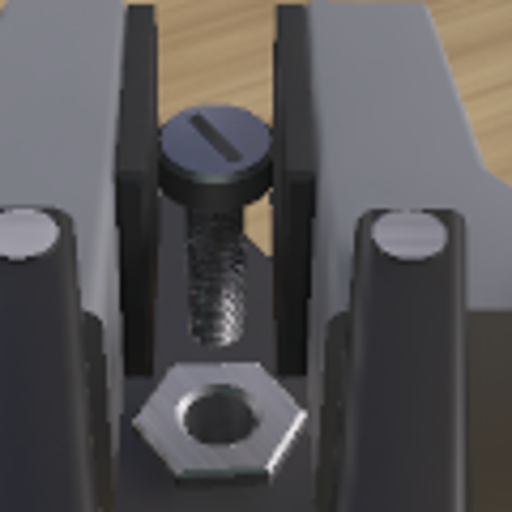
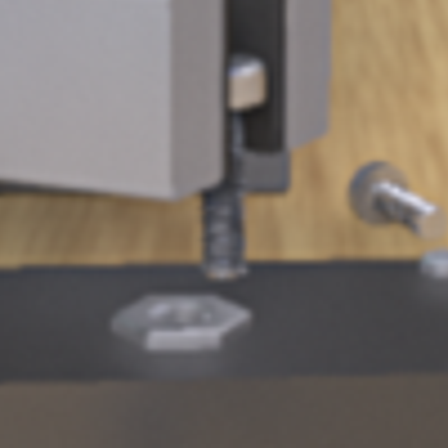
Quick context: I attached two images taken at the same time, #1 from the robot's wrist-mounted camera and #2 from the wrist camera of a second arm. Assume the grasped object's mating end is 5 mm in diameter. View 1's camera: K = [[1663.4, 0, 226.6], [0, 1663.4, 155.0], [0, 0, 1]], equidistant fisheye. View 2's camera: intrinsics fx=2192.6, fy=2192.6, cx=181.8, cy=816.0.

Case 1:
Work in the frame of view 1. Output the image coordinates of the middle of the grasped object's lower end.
(215, 327)

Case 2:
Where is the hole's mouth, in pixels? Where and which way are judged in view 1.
(219, 414)

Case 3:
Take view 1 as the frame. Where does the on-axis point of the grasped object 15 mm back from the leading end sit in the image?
(215, 199)

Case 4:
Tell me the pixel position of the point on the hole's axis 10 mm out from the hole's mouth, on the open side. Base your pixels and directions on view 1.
(219, 332)

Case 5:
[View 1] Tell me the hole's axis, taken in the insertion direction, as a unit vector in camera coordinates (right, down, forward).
[-0.01, 0.79, 0.62]

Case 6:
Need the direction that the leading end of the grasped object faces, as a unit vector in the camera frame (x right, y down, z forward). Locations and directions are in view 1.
[0.00, 0.76, 0.65]

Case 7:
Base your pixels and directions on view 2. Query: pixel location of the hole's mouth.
(181, 312)

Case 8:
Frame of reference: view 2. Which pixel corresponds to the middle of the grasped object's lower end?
(224, 270)

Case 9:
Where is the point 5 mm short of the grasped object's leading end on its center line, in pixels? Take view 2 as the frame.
(222, 224)

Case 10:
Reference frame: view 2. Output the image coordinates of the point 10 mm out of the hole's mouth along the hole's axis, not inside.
(180, 221)

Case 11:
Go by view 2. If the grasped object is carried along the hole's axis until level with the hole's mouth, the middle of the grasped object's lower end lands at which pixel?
(224, 319)

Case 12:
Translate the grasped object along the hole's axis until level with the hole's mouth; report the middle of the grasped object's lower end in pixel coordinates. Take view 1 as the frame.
(215, 371)

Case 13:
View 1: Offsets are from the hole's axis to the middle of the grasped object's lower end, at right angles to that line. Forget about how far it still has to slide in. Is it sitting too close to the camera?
No

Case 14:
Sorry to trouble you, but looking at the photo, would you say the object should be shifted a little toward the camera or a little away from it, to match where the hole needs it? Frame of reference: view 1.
toward

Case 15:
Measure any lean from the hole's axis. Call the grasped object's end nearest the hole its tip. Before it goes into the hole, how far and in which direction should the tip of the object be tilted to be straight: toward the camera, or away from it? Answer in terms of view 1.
2.6° toward the camera

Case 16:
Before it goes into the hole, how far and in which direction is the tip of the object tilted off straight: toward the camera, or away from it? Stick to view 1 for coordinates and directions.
2.6° away from the camera

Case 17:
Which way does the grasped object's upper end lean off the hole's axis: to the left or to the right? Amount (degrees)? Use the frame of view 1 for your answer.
0.1 degrees left

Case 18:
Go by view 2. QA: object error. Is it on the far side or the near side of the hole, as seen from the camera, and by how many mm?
Near side, 2 mm

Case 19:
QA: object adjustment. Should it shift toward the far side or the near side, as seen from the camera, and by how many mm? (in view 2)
Far side, 2 mm
